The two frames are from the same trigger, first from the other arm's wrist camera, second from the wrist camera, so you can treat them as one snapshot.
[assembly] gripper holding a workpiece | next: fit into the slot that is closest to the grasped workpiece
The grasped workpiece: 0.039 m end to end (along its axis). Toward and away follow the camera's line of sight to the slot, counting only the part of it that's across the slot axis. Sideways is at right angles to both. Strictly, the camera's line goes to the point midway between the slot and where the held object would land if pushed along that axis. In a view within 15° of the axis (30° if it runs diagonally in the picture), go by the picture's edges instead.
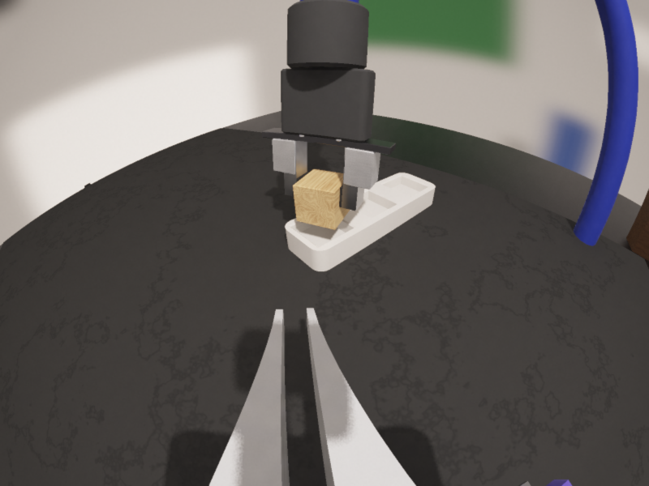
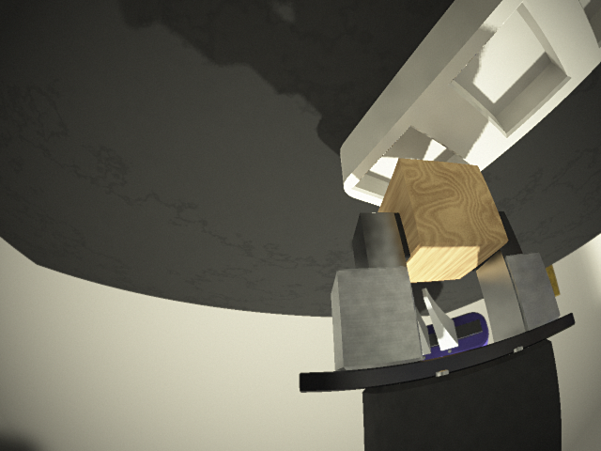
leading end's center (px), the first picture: (324, 215)
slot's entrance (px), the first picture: (321, 226)
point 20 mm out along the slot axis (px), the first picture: (321, 209)
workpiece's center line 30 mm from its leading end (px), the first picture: (323, 188)
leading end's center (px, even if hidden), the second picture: (425, 189)
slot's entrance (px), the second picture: (414, 176)
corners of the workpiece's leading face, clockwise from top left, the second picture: (399, 158), (474, 165), (442, 212), (379, 210)
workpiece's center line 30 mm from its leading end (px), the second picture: (440, 245)
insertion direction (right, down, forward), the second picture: [0.03, -0.85, 0.52]
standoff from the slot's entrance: 11.2 mm
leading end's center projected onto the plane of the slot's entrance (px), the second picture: (419, 171)
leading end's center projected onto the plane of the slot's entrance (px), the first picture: (324, 224)

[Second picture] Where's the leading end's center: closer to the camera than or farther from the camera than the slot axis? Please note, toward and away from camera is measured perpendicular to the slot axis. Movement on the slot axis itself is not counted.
closer

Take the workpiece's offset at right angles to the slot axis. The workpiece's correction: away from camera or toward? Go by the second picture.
Away from the camera.

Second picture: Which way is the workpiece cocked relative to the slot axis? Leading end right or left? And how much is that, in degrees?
0.0 deg

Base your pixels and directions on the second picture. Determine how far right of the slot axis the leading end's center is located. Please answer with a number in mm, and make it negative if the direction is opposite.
3.4

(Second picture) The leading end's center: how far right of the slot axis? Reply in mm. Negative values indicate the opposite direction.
3.4

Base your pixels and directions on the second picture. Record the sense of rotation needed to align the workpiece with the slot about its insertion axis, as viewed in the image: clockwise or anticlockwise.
clockwise

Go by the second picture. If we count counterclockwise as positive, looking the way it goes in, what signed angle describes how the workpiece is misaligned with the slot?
24.6°

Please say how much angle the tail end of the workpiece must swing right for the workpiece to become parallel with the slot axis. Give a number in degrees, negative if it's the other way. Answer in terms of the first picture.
0.0
